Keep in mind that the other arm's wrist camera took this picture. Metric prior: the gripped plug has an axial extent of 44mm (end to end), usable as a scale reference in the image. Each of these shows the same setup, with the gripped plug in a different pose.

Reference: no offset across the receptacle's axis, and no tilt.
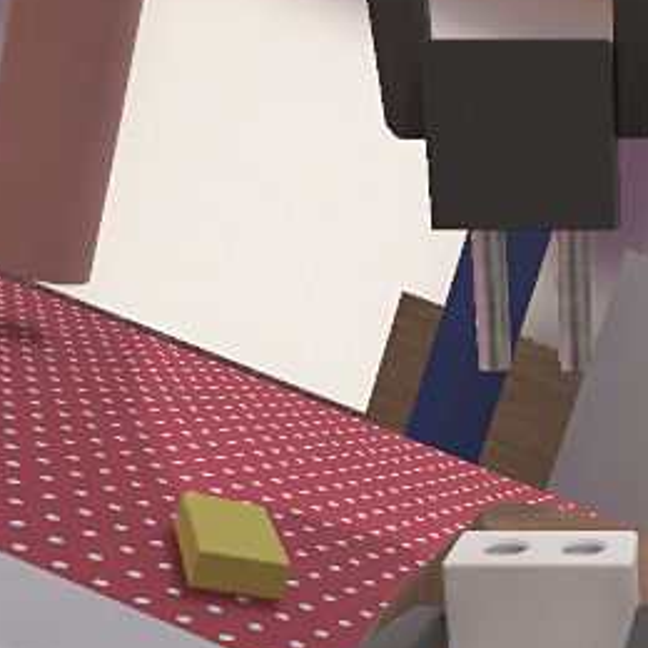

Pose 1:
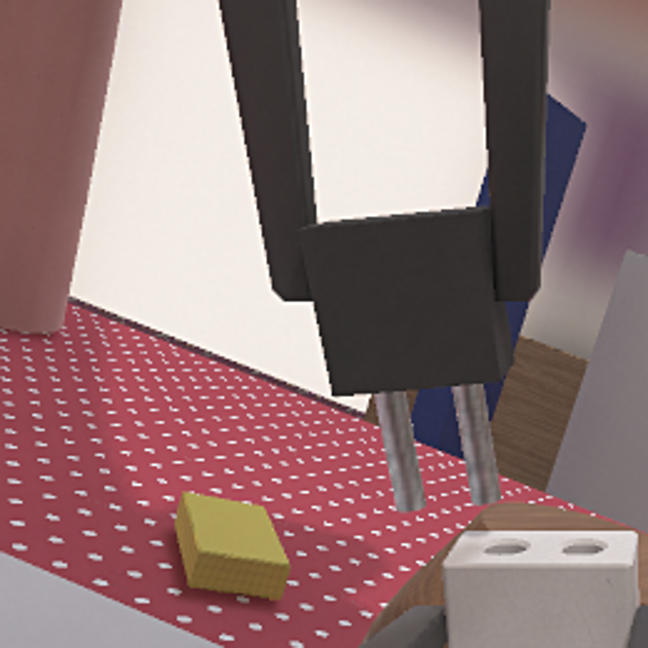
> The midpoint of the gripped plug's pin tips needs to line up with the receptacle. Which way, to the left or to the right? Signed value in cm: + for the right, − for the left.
1.4

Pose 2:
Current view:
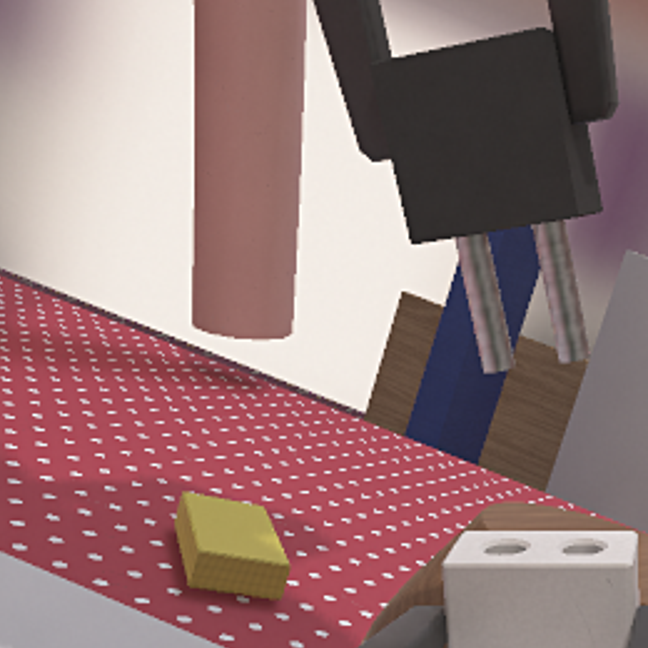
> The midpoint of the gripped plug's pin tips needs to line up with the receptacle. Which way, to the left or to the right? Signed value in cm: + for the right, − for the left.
0.0

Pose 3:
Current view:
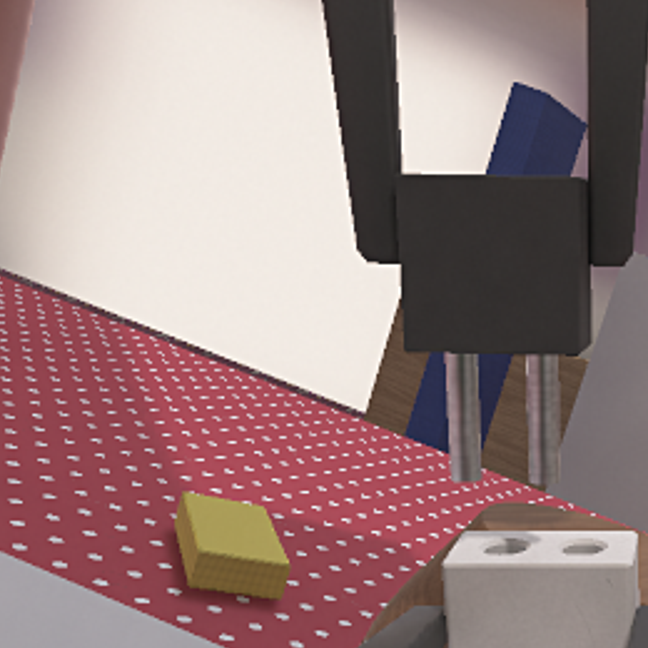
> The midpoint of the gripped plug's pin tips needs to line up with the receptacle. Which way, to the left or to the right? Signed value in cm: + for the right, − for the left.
0.5

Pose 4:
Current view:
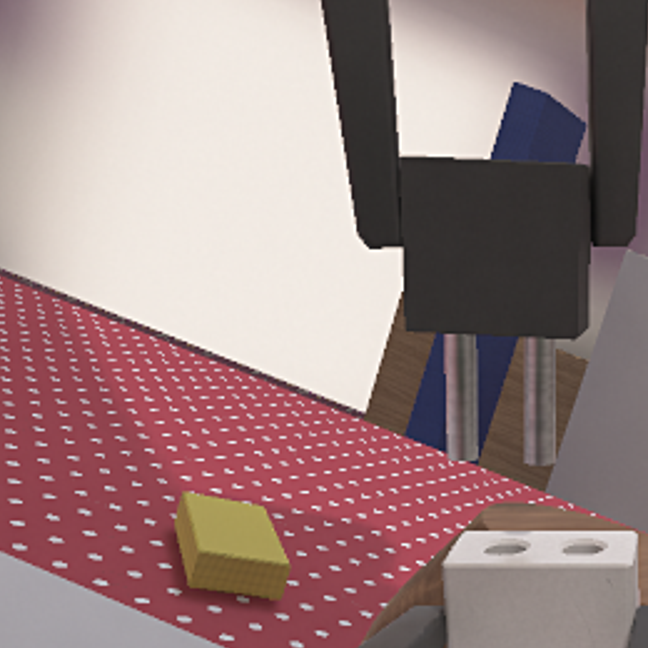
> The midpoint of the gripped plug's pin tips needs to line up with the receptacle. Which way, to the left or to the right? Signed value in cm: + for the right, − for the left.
0.6

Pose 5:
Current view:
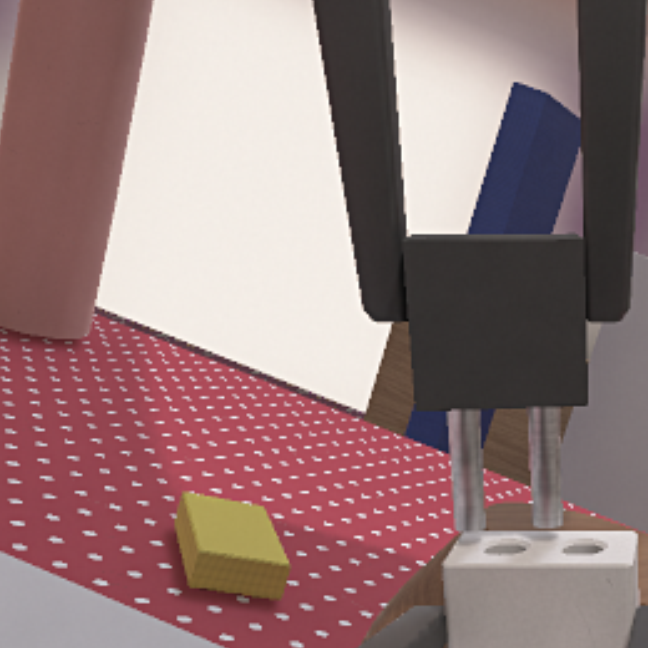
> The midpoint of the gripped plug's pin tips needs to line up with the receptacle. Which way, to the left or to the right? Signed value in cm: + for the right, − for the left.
0.5
